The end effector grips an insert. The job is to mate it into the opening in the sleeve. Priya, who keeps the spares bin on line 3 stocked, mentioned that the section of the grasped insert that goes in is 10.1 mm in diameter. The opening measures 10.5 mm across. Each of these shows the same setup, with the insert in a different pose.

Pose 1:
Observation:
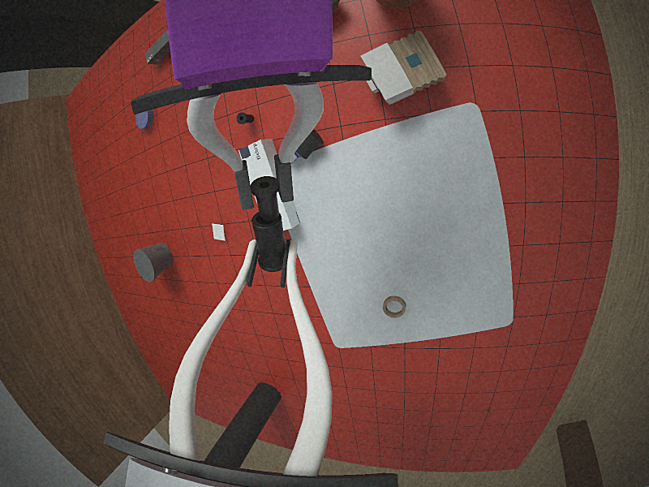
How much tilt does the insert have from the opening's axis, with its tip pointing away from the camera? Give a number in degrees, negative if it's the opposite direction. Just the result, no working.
+7
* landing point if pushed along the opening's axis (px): (269, 215)
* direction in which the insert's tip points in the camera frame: [-0.02, 0.64, 0.77]

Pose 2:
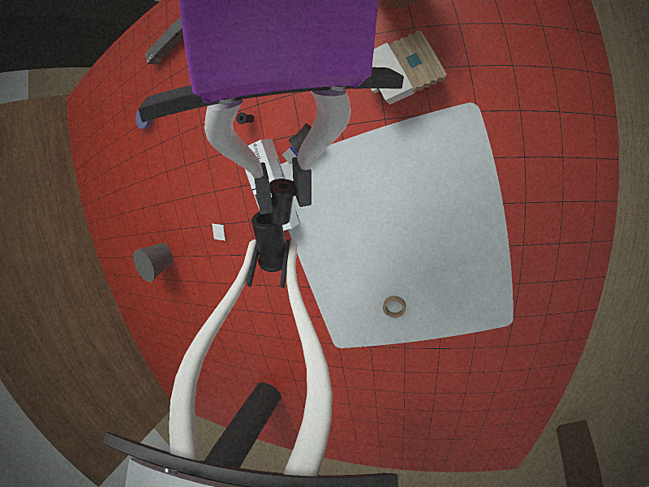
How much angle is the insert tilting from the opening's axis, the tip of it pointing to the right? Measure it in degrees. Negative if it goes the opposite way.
-11
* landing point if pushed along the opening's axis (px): (280, 220)
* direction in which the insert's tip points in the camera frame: [-0.18, 0.74, 0.65]

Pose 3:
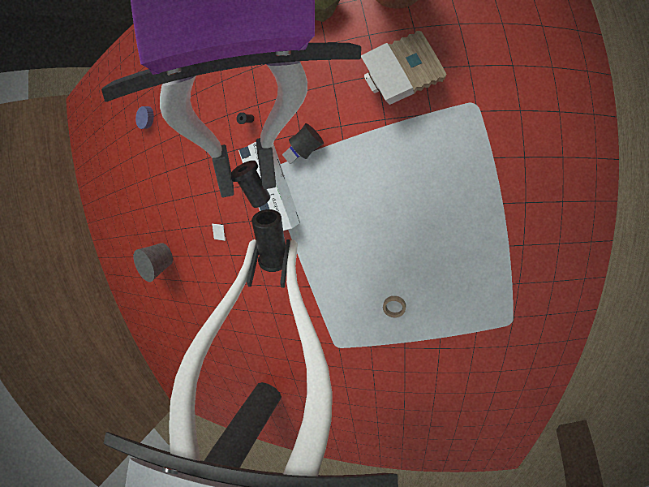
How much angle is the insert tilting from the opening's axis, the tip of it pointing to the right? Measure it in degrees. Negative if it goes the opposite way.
+18
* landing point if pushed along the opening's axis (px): (264, 219)
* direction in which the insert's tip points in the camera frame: [0.32, 0.68, 0.66]
